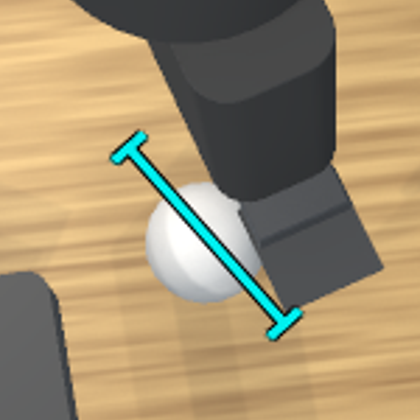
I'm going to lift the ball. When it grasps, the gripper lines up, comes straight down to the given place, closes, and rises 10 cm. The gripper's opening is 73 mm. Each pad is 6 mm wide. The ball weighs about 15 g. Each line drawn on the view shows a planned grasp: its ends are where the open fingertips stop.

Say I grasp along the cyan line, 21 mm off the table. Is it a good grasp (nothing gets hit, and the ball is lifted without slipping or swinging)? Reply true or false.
true
